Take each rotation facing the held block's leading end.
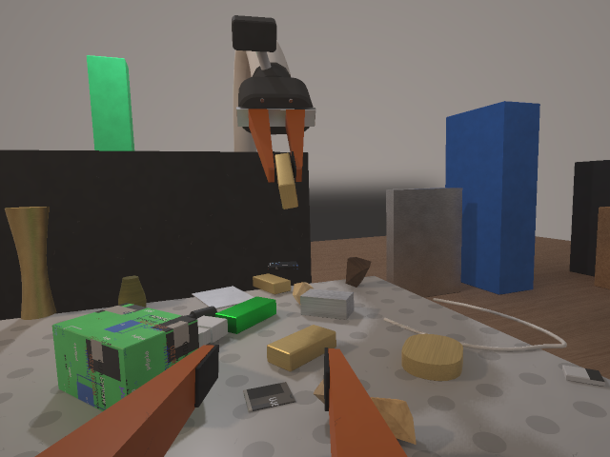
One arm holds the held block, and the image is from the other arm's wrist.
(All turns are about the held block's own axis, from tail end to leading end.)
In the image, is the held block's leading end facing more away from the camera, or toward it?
toward

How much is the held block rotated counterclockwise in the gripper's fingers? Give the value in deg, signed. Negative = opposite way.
9.6
